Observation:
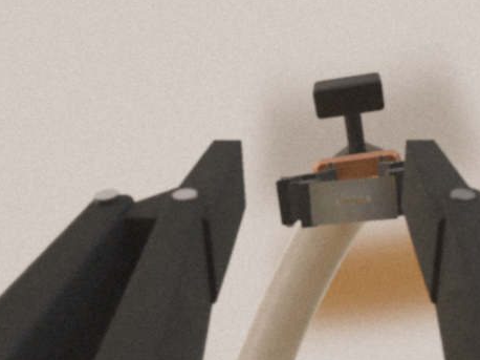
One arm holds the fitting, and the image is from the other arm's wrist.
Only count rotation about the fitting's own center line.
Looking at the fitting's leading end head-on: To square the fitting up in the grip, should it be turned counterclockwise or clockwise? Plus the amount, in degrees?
Counterclockwise, 2.6 deg
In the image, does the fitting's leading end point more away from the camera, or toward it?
Toward
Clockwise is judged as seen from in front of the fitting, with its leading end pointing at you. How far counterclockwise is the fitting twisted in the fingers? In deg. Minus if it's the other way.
-2.6
